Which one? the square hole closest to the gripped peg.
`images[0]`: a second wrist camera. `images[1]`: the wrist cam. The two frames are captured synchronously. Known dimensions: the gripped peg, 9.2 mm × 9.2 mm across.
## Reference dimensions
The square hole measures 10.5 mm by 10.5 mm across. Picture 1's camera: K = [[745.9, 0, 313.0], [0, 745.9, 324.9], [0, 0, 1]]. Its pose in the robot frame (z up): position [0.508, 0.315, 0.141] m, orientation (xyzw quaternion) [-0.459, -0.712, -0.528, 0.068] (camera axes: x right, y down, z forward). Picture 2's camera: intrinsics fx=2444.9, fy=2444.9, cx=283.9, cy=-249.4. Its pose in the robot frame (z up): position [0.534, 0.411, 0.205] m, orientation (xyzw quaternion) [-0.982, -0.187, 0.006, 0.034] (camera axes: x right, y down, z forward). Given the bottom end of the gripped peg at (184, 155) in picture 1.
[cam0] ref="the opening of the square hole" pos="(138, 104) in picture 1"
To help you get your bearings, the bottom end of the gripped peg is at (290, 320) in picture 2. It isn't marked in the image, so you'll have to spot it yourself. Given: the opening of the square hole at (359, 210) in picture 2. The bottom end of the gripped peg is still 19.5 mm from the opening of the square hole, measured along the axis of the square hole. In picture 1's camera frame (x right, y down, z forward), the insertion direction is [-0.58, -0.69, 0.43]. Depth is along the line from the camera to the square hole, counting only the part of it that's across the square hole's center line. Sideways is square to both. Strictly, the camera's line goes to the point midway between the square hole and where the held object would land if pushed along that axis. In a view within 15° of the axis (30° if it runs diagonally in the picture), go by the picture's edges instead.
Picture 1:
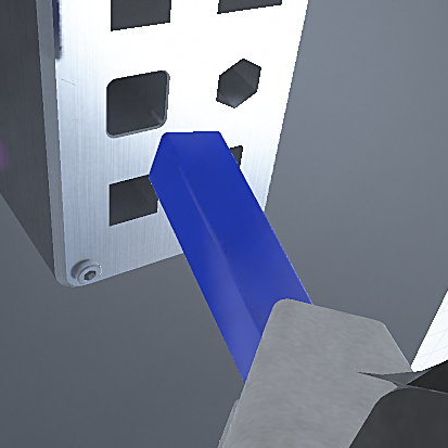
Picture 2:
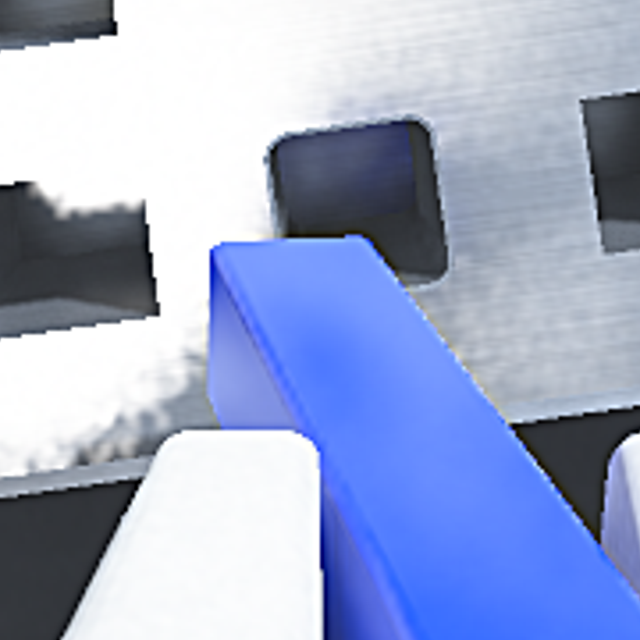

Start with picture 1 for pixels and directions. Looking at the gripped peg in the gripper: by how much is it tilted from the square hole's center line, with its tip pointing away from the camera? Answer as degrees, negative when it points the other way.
-2

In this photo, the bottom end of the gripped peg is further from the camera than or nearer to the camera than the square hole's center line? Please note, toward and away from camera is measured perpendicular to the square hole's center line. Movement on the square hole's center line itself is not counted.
nearer

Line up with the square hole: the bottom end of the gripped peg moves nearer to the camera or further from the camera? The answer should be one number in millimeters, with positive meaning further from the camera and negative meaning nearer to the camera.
5.8

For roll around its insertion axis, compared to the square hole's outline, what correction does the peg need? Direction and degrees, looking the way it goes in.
Counterclockwise 8°

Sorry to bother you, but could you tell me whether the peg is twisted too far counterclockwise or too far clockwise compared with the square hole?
Clockwise

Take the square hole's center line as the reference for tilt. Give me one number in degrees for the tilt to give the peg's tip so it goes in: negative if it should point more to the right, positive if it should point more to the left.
+11°

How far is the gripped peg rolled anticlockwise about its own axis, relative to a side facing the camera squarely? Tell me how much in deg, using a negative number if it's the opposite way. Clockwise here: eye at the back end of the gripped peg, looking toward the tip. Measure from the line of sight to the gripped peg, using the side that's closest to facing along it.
-35

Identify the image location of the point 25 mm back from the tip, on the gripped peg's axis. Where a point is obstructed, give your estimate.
(254, 294)

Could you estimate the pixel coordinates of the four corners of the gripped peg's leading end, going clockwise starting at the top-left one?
(163, 131), (222, 131), (204, 177), (147, 179)

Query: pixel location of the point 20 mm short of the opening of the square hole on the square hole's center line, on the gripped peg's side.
(201, 179)

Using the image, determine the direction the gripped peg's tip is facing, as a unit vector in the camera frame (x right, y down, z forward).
[-0.43, -0.81, 0.40]

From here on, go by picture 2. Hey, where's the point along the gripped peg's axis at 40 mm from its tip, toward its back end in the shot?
(450, 607)

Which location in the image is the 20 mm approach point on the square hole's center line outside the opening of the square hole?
(370, 253)

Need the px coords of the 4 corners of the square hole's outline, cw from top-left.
(265, 139), (428, 116), (452, 281), (289, 304)

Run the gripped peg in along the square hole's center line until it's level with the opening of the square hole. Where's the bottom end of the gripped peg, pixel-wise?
(289, 270)

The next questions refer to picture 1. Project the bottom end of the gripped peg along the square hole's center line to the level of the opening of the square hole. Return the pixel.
(120, 81)
